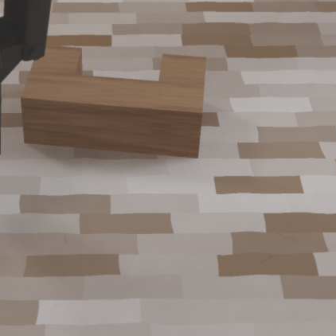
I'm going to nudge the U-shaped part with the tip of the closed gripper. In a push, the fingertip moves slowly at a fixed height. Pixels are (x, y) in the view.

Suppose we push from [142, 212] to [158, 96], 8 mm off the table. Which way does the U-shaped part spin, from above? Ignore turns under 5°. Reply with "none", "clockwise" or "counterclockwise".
counterclockwise

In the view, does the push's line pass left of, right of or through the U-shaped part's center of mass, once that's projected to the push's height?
Right of it

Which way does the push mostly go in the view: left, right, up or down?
up
